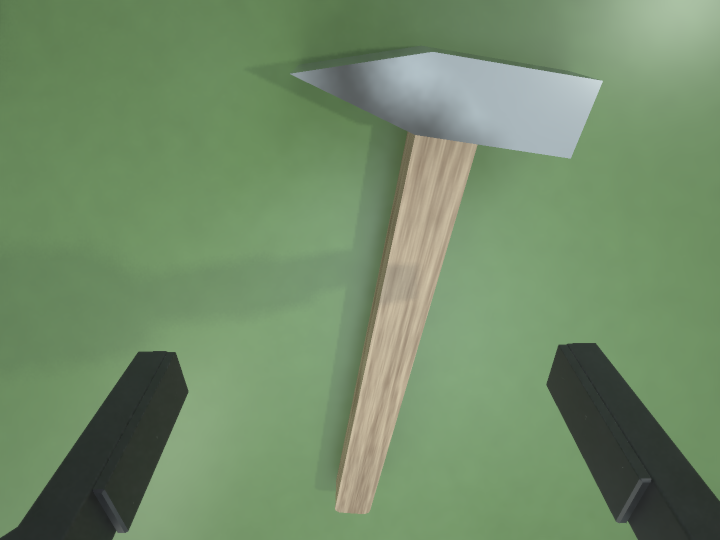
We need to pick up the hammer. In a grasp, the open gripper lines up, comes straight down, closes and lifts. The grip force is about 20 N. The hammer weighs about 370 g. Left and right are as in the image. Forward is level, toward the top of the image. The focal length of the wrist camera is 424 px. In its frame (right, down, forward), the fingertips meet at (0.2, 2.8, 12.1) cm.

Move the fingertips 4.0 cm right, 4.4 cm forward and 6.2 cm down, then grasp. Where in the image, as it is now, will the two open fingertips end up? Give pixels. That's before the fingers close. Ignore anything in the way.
(328, 152) and (623, 147)

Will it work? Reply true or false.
true

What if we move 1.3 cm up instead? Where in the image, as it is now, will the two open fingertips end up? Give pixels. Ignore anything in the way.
(165, 409) and (571, 401)

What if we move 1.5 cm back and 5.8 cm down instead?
(238, 296) and (488, 291)

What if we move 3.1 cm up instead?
(135, 473) and (606, 464)

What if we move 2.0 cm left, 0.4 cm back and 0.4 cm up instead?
(108, 393) and (483, 386)

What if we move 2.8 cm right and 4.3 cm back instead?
(293, 463) and (602, 457)

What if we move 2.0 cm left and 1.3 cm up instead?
(89, 408) and (495, 401)

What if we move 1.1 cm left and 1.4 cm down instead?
(162, 339) and (498, 332)

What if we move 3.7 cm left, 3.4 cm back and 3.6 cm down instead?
(139, 369) and (402, 364)
